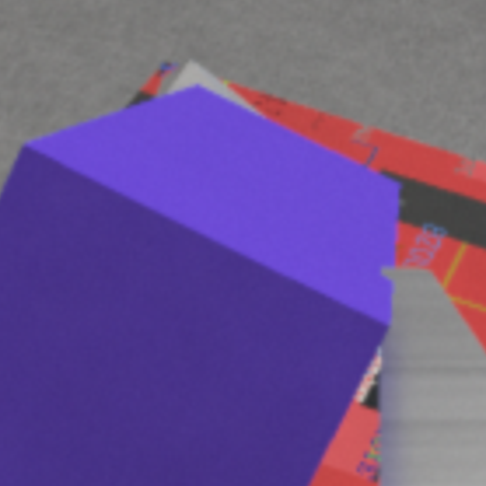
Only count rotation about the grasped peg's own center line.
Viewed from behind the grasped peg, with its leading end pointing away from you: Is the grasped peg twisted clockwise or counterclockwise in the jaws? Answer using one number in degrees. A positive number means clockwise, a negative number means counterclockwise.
+26
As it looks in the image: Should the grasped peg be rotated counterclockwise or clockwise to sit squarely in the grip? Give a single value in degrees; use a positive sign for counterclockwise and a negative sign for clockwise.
+26
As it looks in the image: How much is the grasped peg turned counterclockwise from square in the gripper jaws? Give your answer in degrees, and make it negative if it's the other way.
-26
